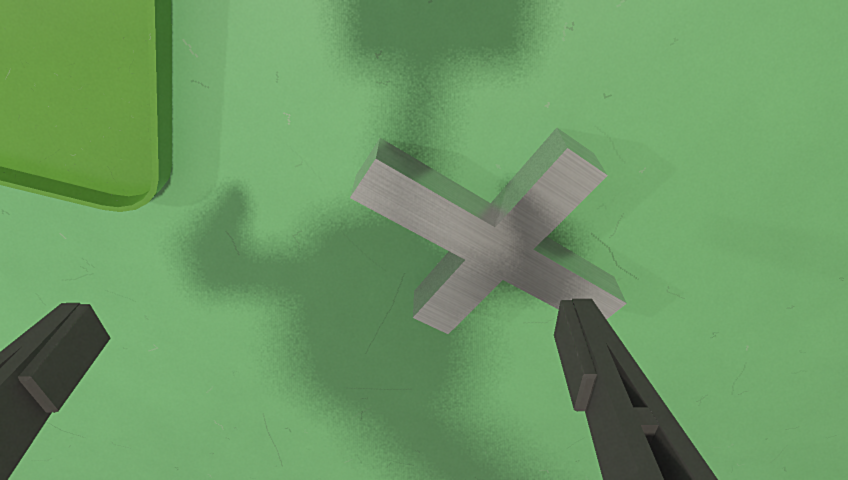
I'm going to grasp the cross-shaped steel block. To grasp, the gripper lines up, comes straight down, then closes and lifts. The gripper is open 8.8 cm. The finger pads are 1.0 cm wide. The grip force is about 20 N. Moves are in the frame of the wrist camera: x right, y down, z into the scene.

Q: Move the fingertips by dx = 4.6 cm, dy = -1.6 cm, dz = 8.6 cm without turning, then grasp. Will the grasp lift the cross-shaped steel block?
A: Yes

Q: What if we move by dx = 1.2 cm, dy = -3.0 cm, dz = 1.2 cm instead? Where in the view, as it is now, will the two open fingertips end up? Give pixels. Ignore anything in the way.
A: (193, 175) and (596, 168)

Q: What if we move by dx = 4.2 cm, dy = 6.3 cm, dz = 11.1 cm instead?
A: (375, 424) and (582, 424)

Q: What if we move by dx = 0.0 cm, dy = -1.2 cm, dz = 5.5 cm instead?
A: (221, 252) and (506, 249)

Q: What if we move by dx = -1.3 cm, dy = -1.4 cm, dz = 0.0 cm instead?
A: (36, 247) and (489, 242)

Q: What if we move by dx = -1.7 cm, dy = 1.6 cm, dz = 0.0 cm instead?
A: (15, 402) and (467, 401)

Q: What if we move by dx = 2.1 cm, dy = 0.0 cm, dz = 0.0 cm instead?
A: (207, 320) and (664, 317)

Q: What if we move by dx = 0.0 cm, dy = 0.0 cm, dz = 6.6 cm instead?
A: (235, 287) and (500, 284)
